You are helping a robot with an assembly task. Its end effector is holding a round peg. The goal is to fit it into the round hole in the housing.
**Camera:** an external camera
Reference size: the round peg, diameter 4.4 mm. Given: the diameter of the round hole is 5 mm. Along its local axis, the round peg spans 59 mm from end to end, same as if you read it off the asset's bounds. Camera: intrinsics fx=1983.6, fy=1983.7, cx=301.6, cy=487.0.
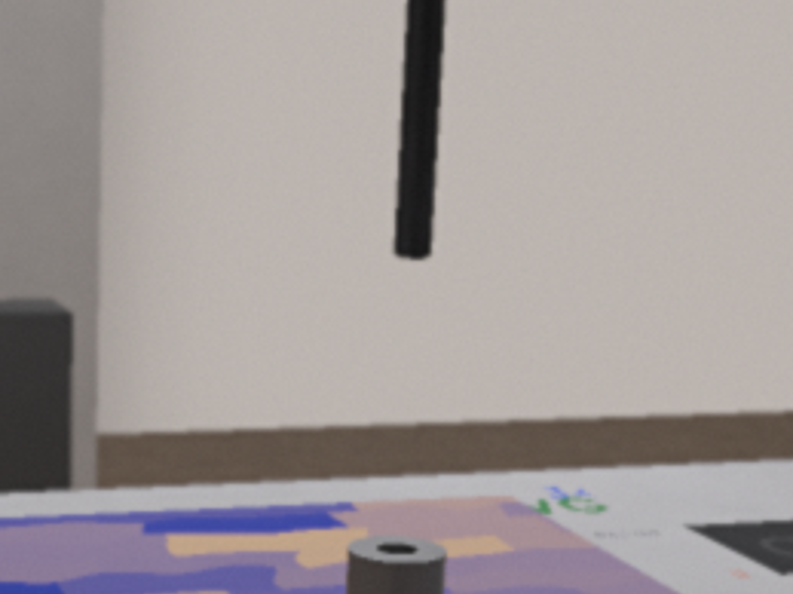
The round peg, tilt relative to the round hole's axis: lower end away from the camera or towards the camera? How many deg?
0°
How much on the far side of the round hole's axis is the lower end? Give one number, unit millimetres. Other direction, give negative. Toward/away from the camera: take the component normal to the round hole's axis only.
-0.1
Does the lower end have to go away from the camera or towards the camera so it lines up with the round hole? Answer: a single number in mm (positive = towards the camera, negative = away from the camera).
-0.1
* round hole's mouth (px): (397, 548)
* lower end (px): (412, 257)
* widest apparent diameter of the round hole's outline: 42 px
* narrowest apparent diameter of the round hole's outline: 11 px
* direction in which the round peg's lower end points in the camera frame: [-0.04, 0.97, 0.23]
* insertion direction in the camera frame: [-0.04, 0.97, 0.24]
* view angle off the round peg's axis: 83°
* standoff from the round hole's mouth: 34.4 mm
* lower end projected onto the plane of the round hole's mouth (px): (396, 549)
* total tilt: 0°
